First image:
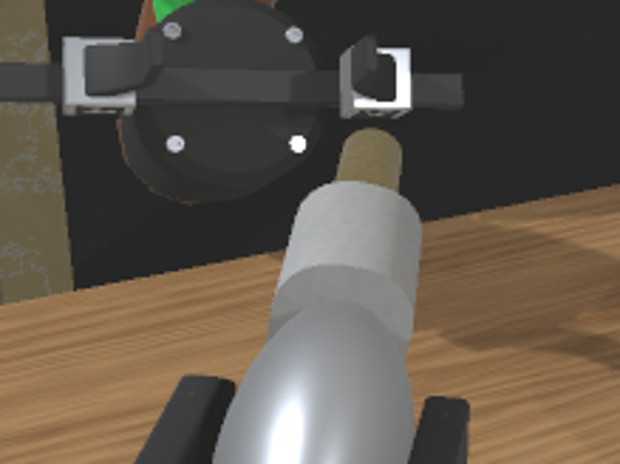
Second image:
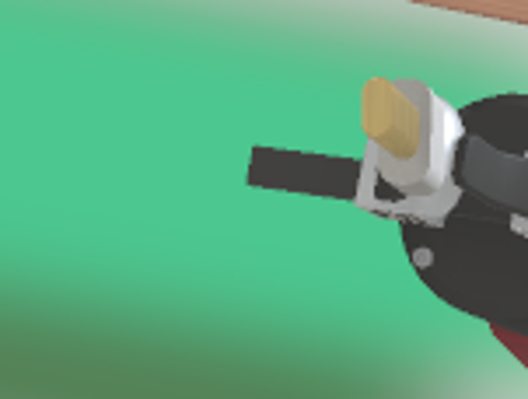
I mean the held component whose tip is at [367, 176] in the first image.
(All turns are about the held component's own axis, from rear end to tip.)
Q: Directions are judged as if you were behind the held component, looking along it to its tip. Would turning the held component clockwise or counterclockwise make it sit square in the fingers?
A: Counterclockwise

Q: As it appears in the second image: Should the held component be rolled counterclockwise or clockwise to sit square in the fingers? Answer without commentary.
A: Clockwise

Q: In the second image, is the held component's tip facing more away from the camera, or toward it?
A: Toward

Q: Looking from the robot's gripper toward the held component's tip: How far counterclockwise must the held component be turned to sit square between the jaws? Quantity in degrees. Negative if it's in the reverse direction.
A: 10
